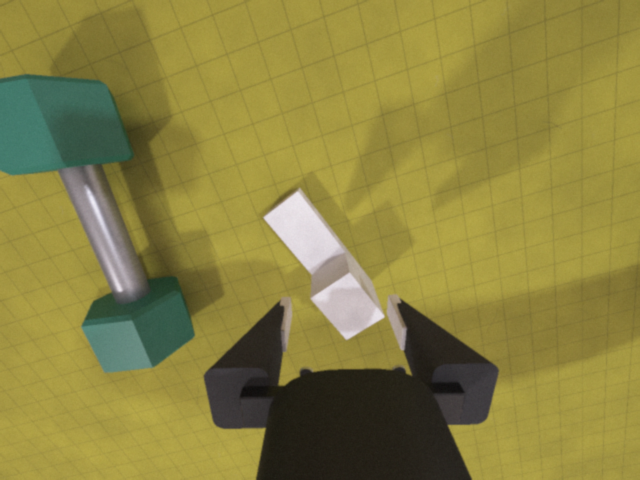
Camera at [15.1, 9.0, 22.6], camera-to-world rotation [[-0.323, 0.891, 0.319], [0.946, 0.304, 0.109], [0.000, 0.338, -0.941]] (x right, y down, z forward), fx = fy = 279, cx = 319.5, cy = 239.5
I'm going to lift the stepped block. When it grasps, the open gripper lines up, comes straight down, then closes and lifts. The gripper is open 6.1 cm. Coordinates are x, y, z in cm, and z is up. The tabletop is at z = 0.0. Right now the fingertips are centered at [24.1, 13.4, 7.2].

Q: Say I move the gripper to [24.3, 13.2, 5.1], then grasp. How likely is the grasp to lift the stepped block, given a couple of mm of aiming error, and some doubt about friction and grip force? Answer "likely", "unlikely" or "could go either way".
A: could go either way

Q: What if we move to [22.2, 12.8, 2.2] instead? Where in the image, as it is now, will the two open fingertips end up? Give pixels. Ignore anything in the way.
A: [298, 248] and [376, 246]
